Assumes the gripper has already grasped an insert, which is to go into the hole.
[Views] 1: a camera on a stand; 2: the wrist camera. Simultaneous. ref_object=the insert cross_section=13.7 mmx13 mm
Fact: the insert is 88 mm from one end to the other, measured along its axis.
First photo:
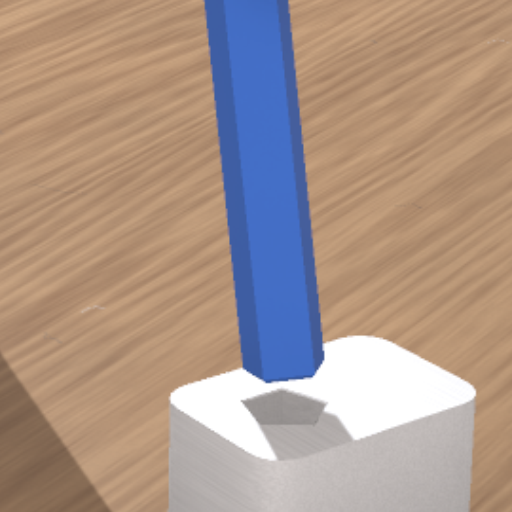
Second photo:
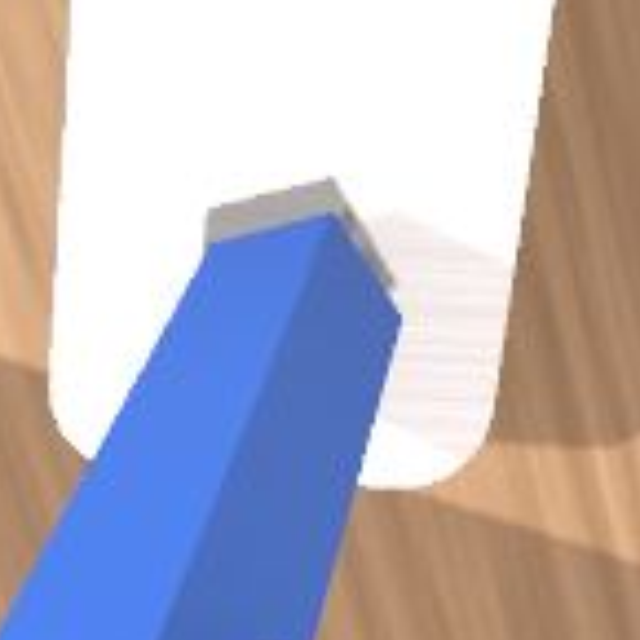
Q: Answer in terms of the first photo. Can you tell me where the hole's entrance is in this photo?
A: (285, 407)
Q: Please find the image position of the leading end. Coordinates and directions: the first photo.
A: (285, 371)
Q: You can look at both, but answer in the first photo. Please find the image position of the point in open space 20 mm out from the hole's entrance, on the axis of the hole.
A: (288, 296)
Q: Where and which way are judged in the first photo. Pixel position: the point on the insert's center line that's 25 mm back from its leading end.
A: (270, 224)
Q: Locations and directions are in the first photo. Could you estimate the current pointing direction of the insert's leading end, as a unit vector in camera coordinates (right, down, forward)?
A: [0.11, 0.99, 0.11]
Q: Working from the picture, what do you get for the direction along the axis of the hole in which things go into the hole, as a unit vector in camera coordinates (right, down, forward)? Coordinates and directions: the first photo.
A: [-0.01, 0.96, 0.27]
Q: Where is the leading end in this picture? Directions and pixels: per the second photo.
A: (296, 308)
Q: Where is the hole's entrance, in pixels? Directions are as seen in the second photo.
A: (289, 278)
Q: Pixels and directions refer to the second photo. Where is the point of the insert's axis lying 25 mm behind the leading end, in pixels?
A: (245, 433)
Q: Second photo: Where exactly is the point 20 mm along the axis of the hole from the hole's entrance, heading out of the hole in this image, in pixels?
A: (312, 372)
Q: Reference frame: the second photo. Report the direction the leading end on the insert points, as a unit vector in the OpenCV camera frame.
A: [0.19, -0.45, 0.87]
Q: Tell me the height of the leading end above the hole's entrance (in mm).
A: 7 mm
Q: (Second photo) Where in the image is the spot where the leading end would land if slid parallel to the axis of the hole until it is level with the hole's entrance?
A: (289, 279)
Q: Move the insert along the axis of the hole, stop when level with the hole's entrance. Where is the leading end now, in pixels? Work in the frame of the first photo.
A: (284, 407)
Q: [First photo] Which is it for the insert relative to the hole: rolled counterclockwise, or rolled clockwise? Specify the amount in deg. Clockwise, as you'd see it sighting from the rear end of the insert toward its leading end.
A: Counterclockwise, 4°
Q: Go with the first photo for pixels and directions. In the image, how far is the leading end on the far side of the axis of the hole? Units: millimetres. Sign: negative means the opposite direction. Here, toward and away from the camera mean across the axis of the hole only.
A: 0
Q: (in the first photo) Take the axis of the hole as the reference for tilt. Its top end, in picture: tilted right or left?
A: left
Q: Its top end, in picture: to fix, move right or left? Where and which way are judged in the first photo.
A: right
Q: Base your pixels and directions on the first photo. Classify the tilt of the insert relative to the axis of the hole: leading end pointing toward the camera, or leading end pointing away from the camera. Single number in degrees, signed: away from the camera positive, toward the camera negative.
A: -8
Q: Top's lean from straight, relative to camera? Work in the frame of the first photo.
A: 8° away from the camera.
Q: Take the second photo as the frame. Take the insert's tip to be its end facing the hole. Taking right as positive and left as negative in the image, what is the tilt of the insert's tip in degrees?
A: 11°
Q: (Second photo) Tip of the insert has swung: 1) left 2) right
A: 2
